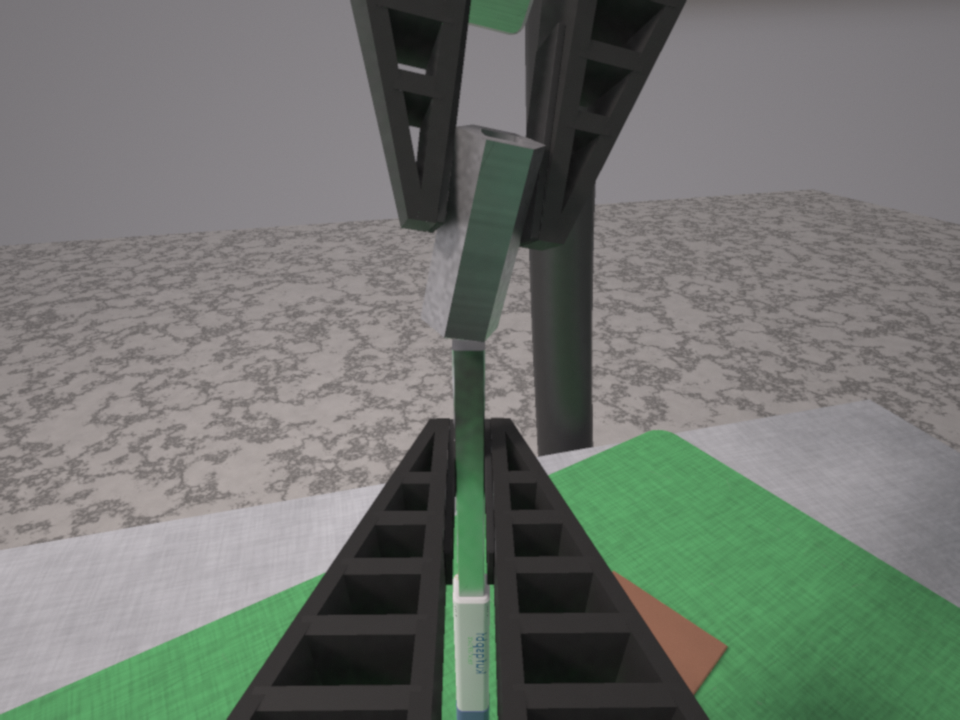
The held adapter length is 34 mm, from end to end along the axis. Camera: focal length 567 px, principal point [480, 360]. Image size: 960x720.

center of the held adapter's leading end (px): [459, 324]
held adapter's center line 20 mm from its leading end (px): [482, 220]
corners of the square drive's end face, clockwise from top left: [452, 335], [484, 334], [485, 350], [451, 350]
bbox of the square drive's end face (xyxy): [451, 334, 485, 350]
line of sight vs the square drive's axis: 62.5°
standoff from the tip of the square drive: 4.2 mm
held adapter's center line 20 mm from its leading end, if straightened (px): [457, 217]
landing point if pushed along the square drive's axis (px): [459, 344]
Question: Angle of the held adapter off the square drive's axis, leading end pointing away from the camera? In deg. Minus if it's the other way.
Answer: 1.0
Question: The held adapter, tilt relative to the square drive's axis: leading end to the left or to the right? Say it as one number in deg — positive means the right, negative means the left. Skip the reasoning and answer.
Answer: -12.5
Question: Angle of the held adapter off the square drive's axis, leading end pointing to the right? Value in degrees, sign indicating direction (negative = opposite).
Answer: -12.5
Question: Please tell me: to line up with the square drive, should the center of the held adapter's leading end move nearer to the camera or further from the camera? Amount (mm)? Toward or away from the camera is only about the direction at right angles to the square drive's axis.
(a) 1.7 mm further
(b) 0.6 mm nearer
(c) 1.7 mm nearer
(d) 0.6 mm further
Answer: d
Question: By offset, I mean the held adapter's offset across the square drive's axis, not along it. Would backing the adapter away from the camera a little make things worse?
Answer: No
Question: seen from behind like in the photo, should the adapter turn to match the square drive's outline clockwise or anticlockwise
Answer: clockwise
